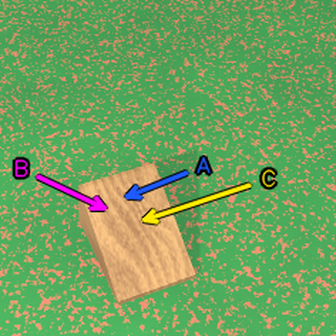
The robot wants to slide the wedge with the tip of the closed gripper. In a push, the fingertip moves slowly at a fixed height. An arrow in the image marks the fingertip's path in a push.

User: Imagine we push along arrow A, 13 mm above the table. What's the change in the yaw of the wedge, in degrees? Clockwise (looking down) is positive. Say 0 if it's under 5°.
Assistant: -34
